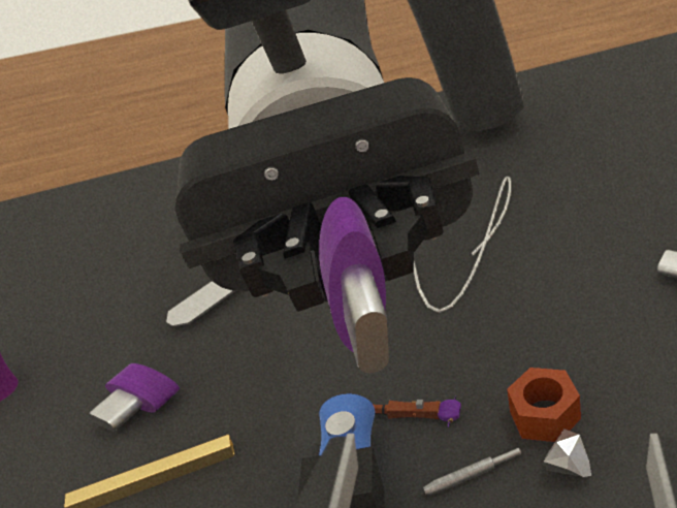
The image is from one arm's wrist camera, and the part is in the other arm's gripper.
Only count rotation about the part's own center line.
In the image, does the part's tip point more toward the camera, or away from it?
toward

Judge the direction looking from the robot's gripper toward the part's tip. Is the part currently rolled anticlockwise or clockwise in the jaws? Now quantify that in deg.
12° anticlockwise

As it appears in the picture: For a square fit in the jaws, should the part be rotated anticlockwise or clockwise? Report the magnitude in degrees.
12° anticlockwise
